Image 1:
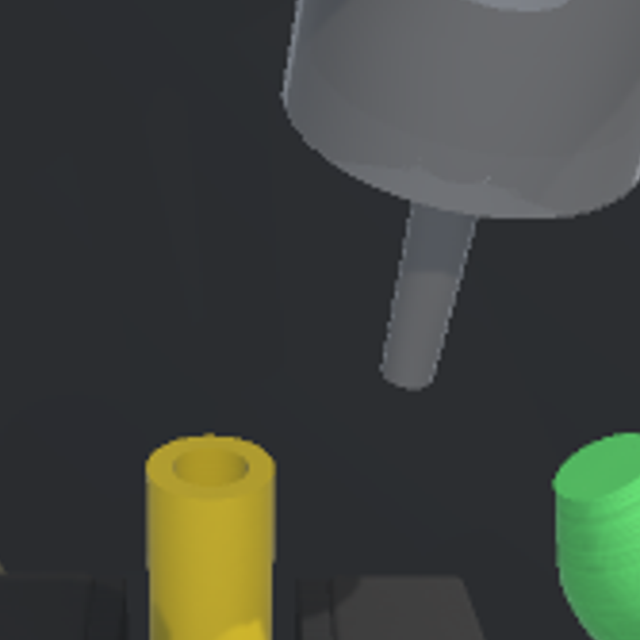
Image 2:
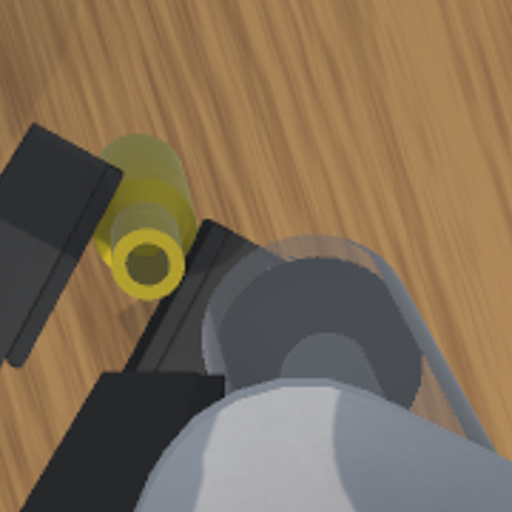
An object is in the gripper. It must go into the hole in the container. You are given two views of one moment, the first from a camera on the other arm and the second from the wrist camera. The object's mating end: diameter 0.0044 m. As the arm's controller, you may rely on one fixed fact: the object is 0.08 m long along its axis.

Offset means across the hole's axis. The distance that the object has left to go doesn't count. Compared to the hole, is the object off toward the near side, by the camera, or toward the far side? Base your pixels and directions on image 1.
Toward the far side, 8.1 mm.
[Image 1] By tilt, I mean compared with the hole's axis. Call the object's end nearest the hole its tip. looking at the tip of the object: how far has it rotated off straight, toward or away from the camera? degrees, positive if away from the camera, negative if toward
+6°
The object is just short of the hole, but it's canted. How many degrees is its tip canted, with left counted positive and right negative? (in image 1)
+8°
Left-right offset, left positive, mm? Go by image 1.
-12.7 mm
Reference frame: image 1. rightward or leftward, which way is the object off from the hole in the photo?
rightward
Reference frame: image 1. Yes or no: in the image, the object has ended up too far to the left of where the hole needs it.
No
